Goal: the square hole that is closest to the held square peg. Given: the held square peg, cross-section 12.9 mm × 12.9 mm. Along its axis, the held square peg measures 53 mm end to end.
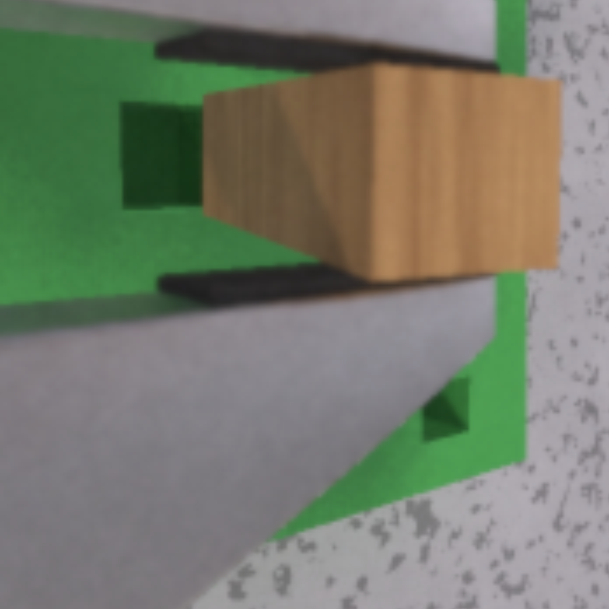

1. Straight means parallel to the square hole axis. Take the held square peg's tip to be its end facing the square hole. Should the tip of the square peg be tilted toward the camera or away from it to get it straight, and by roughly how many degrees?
Toward the camera, 12°
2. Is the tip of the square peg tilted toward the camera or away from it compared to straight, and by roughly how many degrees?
Away from the camera, 12°
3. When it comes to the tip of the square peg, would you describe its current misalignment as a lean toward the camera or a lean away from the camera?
Away
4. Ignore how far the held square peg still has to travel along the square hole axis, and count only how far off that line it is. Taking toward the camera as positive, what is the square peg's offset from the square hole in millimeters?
2 mm
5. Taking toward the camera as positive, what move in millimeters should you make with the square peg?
-2 mm
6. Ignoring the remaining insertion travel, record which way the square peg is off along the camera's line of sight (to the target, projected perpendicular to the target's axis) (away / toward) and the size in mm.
Toward, 2 mm
